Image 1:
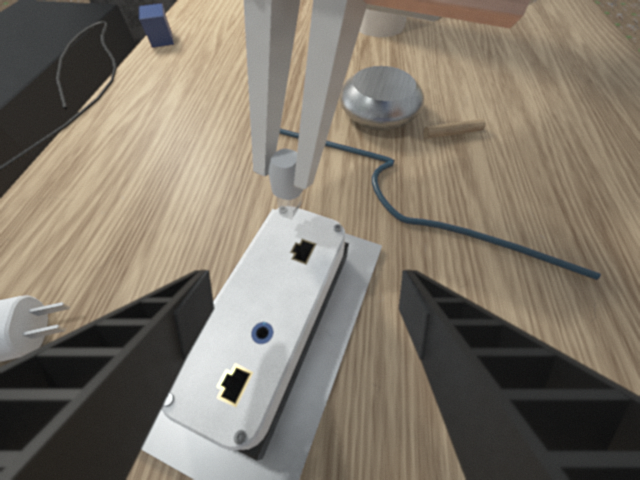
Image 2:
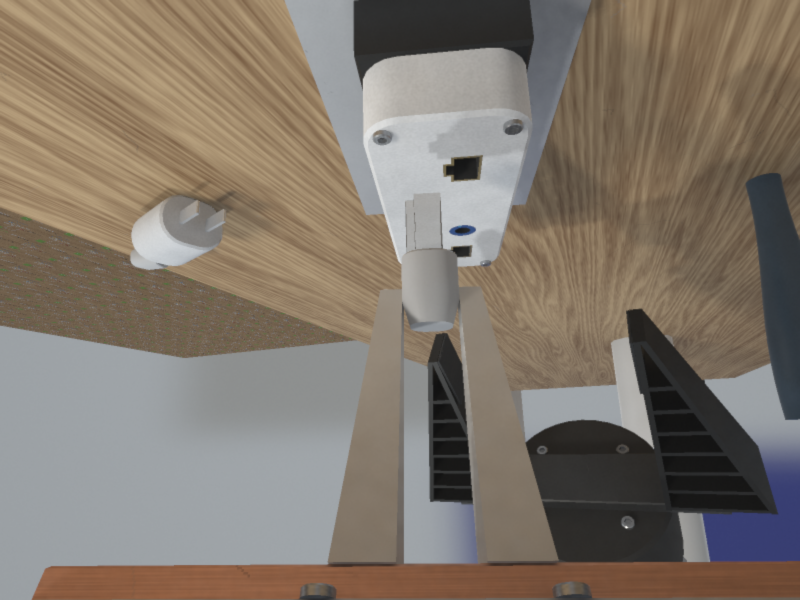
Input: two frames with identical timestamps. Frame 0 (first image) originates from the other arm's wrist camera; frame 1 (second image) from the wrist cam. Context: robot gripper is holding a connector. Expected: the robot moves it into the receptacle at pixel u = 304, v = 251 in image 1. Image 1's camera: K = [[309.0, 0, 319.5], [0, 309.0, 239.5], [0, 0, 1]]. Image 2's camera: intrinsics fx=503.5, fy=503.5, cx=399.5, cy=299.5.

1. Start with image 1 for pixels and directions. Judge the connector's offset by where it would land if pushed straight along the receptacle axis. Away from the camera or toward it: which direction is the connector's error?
Away from the camera.
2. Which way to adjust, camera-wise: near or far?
Near.
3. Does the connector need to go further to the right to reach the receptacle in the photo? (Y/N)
Y
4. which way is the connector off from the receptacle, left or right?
left
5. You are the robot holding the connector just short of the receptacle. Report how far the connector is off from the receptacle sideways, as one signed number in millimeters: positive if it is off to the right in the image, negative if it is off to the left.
-4.2 mm
